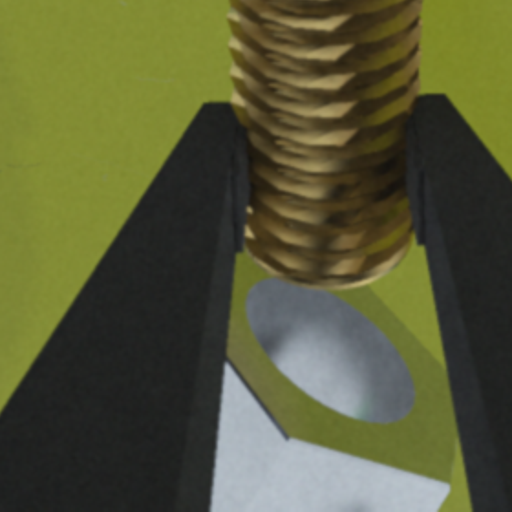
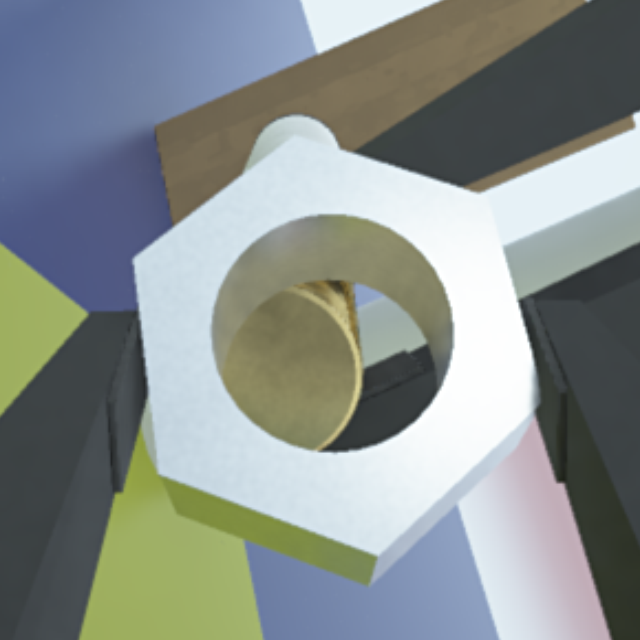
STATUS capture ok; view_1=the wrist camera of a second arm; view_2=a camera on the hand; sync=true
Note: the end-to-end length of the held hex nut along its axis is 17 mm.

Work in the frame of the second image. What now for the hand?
Swing the held hex nut's back end 33° to the far side, pivoting on its leading end. Move the held hex nut 6.1 mm left and 2.6 mm to the far side. Then guide it straight on.

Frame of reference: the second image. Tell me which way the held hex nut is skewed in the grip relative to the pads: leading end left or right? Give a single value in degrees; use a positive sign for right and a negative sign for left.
-2
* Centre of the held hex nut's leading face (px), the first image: (330, 345)
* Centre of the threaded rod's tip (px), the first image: (327, 227)
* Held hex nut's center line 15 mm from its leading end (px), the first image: (264, 455)
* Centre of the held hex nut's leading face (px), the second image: (329, 383)
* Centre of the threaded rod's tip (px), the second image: (269, 375)
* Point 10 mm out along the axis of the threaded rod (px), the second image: (265, 406)
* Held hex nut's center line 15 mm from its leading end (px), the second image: (332, 334)
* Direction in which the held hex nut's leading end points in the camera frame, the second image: [-0.01, 0.52, 0.85]
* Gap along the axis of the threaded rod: 10.1 mm
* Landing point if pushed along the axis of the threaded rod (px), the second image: (328, 353)
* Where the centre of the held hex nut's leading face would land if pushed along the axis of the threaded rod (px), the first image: (330, 272)
